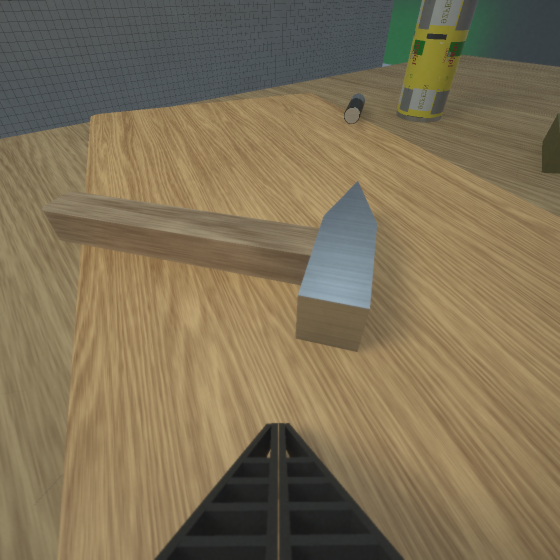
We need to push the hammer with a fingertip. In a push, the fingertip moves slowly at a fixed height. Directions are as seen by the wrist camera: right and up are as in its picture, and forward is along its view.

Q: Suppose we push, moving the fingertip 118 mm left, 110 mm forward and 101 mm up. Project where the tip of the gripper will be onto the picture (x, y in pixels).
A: (104, 206)

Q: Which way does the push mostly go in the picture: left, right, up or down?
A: up

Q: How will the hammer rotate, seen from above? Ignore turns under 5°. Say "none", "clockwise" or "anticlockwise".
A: clockwise
